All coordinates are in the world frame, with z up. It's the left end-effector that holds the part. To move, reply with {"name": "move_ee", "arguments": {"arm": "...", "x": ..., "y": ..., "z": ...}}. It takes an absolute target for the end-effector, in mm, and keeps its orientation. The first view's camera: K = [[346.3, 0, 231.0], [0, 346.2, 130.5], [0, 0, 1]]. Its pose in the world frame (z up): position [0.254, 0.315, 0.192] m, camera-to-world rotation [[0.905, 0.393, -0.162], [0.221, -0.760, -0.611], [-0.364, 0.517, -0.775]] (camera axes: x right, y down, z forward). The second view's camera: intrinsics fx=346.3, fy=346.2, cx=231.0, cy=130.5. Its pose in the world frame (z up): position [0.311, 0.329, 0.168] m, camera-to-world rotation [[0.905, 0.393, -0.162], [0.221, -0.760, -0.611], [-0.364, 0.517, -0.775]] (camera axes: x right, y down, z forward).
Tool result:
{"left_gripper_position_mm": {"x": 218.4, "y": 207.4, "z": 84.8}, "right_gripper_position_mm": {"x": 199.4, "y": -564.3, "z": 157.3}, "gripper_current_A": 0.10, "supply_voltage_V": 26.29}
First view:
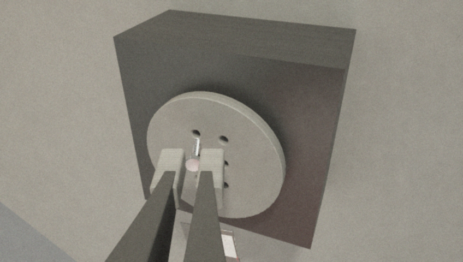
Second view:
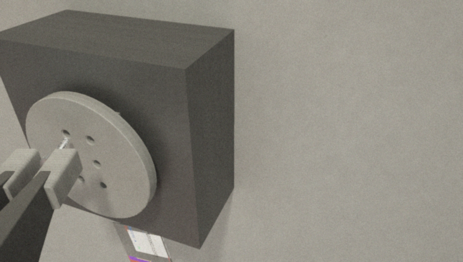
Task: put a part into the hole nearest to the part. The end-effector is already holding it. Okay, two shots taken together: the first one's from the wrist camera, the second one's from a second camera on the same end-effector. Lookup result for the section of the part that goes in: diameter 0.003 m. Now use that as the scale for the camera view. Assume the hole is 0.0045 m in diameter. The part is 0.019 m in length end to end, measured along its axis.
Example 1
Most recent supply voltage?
26.29 V
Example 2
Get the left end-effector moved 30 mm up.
{"name": "move_ee", "arguments": {"arm": "left", "x": 218.4, "y": 207.4, "z": 114.8}}
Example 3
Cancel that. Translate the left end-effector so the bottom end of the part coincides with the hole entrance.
{"name": "move_ee", "arguments": {"arm": "left", "x": 216.1, "y": 208.3, "z": 82.4}}
